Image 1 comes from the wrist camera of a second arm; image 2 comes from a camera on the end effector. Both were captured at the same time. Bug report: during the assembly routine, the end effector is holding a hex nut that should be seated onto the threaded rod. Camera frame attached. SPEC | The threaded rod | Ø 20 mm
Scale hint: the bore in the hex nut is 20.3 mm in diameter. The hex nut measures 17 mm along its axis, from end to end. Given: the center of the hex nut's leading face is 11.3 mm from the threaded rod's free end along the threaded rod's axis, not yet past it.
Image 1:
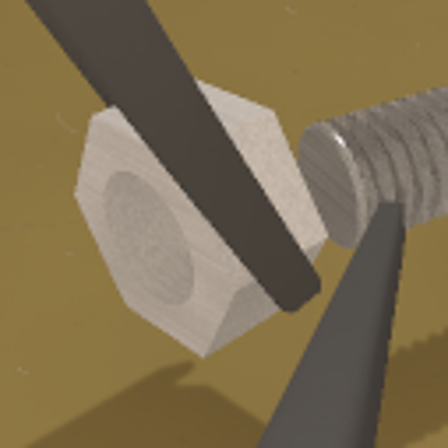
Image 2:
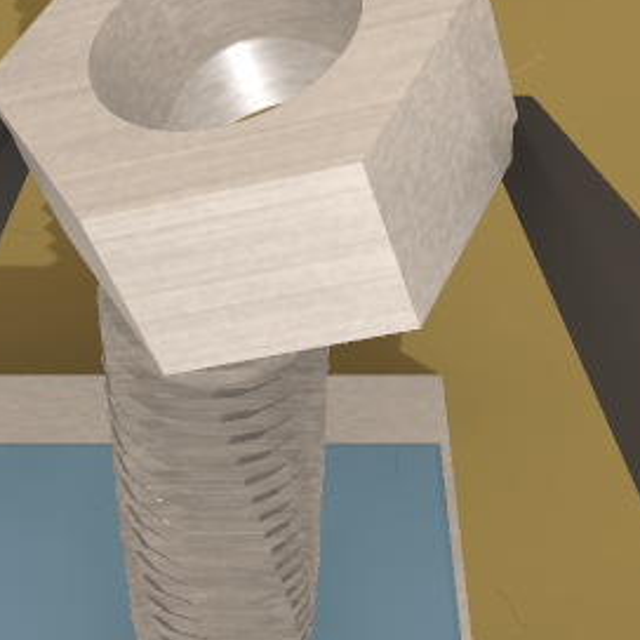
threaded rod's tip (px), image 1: [326, 187]
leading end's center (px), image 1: [239, 191]
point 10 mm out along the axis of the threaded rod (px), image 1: [265, 207]
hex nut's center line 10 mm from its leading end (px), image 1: [186, 218]
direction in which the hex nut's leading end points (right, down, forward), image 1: [0.61, -0.39, 0.69]
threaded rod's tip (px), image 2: [213, 283]
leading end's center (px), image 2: [288, 189]
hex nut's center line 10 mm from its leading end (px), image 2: [251, 98]
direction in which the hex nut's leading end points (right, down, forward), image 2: [0.28, 0.72, 0.64]
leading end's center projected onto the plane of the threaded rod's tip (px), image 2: [286, 285]
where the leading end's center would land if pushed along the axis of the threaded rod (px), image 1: [306, 169]
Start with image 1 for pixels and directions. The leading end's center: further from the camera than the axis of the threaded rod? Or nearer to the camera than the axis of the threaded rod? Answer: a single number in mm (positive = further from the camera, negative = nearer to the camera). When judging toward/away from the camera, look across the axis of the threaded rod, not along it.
5.0
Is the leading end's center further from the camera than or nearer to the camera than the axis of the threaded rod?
further
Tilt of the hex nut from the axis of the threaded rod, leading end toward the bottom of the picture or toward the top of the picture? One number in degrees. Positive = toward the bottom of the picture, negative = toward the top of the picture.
-9
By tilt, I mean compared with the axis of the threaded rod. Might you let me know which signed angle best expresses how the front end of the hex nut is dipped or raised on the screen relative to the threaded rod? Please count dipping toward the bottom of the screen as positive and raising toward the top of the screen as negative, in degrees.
-9°
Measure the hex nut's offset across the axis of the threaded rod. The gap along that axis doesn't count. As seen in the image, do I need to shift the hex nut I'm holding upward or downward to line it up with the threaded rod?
downward
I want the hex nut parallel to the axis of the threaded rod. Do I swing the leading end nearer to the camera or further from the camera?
nearer
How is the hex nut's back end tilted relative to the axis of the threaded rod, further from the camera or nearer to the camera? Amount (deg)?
14 degrees nearer
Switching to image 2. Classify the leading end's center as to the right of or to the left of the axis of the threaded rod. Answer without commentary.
right
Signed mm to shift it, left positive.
6.1 mm
